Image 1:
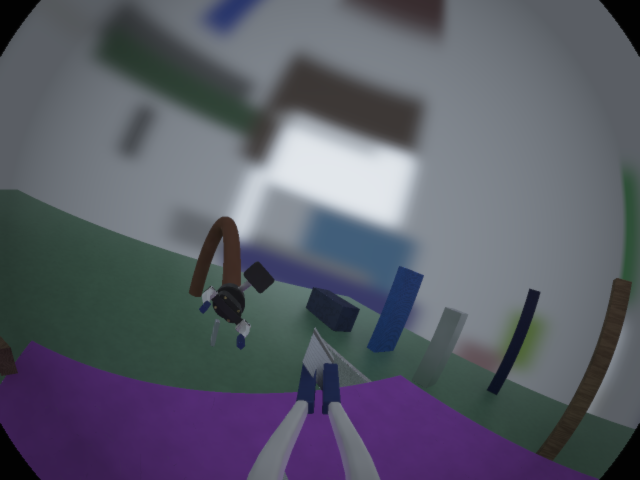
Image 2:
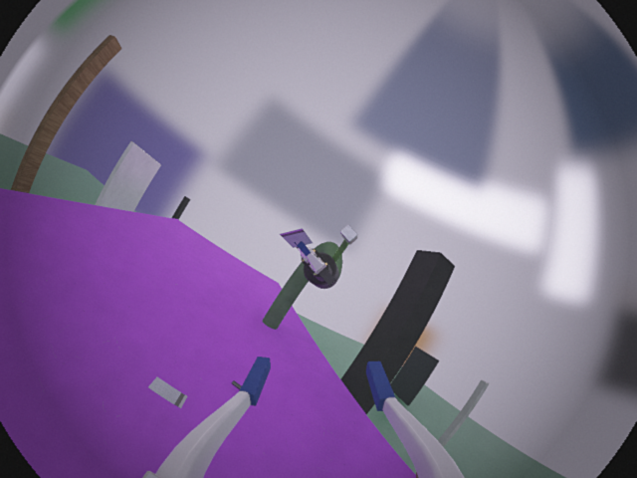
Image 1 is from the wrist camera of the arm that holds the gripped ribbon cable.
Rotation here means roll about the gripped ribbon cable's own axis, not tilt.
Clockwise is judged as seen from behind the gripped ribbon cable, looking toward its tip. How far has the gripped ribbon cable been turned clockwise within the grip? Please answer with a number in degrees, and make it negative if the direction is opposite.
-31
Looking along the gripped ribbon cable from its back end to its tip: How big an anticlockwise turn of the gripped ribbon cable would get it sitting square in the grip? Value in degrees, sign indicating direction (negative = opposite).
-31
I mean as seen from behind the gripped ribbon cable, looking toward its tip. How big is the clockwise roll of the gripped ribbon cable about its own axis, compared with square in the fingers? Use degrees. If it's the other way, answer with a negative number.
-31
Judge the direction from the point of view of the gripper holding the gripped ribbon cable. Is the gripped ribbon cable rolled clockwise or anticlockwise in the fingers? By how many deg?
31° anticlockwise
